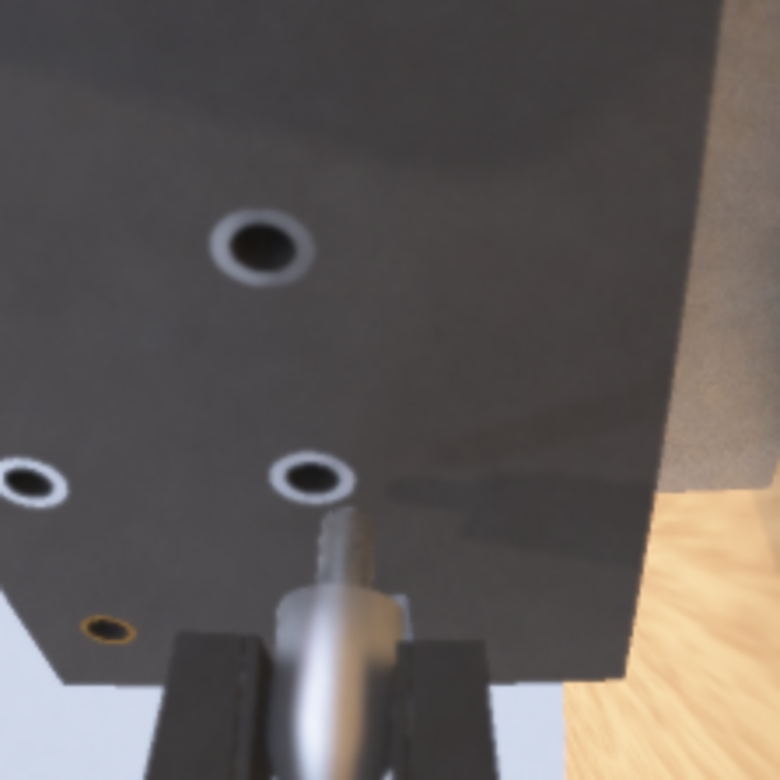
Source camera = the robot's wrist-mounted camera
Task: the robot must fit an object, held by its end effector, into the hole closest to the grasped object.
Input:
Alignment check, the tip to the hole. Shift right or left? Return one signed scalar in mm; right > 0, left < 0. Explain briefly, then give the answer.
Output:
Tip at (349, 516), hole at (312, 478)
Gap along the axis ≈ 4.2 mm
Pushed straight in, it lands at (351, 484)
Its miss has a component of 39.2 px right
Scale that way ≈ 9.46 px/mm
Offset = 39.2 / 9.46 = 4.1 mm
Answer: -4.1

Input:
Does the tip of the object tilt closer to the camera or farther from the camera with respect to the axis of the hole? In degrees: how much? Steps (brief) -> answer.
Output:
Tip at (349, 516)
20 mm back along its center line: (335, 696)
If it were straight, that would be at (340, 690)
The difference has a component of 6.9 px farther from the camera
At about 4.51 px/mm, that's 6.9 / 4.51 = 1.5 mm
Its rear end leans asin(1.5 / 20) = 4° that way, so its tip points closer to the camera
Answer: 4° closer

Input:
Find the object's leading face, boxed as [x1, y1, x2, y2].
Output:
[331, 507, 367, 526]

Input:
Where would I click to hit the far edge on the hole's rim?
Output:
(311, 494)

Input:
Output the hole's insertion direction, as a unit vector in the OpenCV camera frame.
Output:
[-0.02, -0.75, 0.66]

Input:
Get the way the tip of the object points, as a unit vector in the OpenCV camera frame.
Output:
[0.02, -0.80, 0.60]

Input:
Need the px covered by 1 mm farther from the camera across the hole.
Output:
5.6

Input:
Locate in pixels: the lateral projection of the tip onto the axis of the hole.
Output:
(309, 511)
